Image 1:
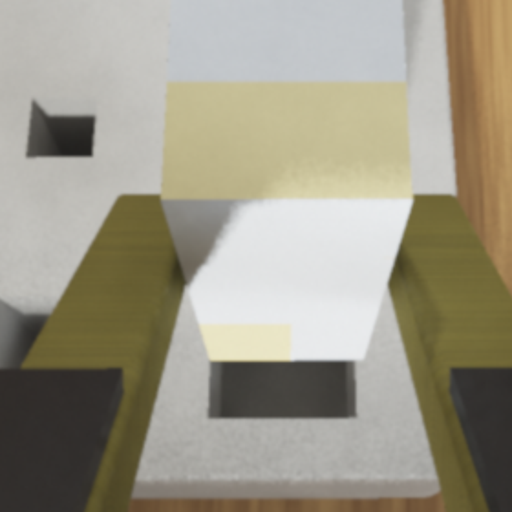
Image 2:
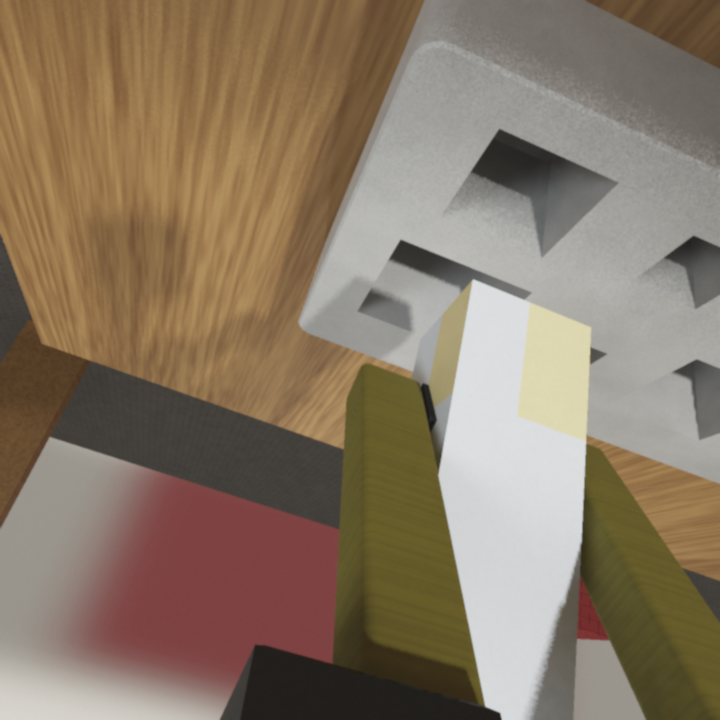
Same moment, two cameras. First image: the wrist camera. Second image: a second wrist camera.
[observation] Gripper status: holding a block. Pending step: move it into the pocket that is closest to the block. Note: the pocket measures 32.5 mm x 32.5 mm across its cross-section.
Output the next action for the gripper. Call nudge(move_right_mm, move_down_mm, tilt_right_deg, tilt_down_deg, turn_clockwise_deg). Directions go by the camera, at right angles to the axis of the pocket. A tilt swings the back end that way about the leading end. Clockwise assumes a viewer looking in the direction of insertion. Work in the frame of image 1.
nudge(-1.2, 1.1, 0, 0, 0)
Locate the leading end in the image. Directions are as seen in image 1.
(286,286)
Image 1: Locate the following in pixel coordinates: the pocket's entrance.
(282,344)
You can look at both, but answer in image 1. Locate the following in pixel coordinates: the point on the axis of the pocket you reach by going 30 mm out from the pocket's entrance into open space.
(280,308)
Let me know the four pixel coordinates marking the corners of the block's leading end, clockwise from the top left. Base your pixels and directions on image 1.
(214,216), (358,216), (363,359), (210,359)
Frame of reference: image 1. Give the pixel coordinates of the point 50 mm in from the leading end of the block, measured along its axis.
(286,185)
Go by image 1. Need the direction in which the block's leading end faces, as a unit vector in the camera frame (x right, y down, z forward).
[-0.01, 0.39, 0.92]
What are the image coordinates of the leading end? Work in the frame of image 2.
(499,333)
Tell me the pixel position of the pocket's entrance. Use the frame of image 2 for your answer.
(522,200)
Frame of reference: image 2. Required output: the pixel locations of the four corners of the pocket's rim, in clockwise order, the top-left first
(499,128), (618,182), (541,258), (440,216)
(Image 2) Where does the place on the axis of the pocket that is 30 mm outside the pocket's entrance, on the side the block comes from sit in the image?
(511,291)
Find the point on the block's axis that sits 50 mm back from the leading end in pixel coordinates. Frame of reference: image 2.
(467,557)
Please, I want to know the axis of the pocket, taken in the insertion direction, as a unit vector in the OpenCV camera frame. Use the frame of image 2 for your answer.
[0.23, -0.85, 0.48]
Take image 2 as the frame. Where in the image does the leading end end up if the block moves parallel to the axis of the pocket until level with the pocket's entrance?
(516,201)
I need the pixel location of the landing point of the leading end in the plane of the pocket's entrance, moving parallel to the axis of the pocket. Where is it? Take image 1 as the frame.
(287,339)
